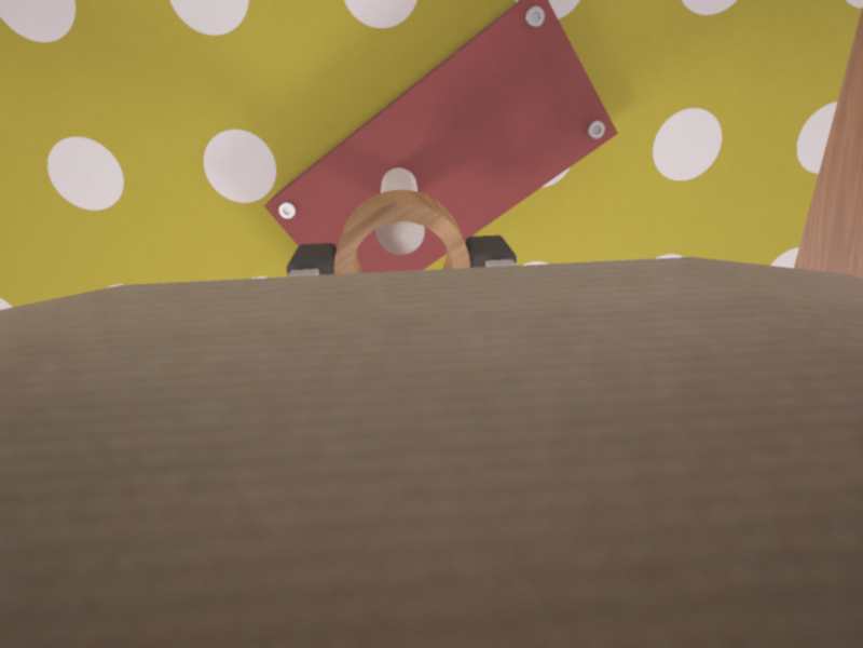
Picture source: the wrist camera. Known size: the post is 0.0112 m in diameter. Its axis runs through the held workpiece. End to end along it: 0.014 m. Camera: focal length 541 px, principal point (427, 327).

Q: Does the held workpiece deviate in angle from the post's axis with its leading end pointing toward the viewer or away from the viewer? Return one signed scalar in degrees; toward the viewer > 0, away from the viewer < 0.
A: 0
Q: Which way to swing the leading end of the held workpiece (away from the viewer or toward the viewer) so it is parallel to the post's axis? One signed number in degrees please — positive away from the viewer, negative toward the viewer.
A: 0
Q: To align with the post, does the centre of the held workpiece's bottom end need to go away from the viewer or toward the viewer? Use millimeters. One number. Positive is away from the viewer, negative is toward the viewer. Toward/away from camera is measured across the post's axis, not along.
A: -4.1
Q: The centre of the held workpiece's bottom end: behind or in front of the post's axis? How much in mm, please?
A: 4.1 mm behind
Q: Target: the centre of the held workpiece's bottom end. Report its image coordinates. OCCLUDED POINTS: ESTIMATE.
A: (401, 251)
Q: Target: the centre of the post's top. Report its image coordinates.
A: (400, 231)
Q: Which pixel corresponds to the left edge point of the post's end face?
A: (375, 231)
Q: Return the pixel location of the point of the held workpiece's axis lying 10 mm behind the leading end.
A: (402, 265)
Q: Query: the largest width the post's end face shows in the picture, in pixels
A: 49
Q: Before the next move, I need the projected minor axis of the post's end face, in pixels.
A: 47
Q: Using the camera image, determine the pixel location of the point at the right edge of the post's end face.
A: (424, 230)
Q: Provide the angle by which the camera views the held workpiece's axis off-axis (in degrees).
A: 17
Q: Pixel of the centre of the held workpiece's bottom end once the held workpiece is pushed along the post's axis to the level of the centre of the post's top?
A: (401, 248)
